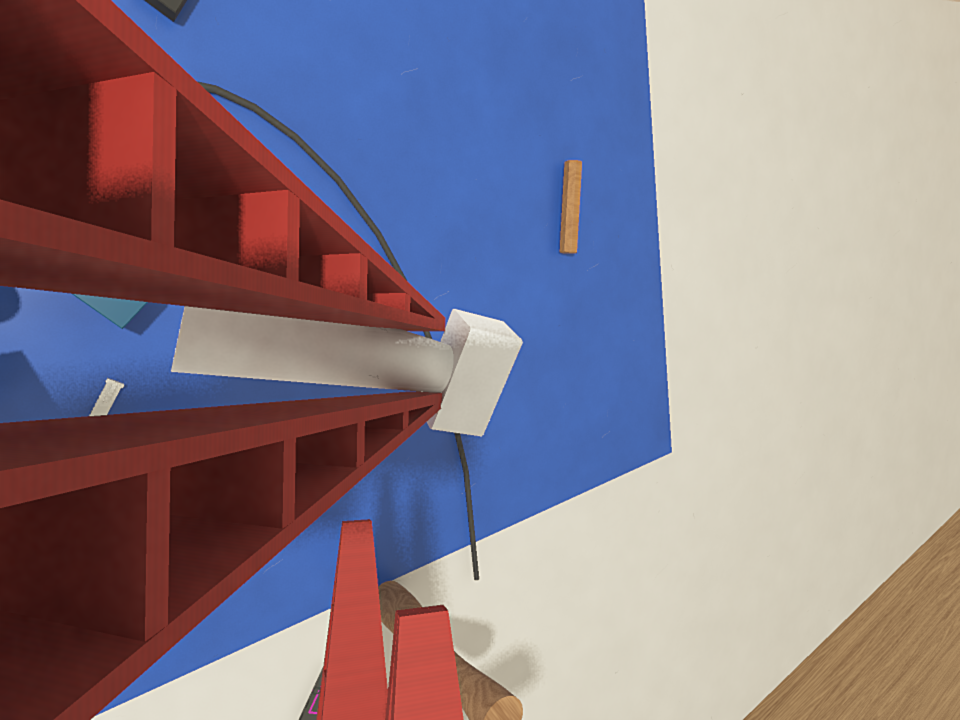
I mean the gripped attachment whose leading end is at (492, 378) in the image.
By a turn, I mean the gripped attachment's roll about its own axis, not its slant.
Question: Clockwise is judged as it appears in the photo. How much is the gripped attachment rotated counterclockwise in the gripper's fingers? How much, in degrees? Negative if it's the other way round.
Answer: -26
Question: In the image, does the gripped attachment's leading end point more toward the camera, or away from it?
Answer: Away
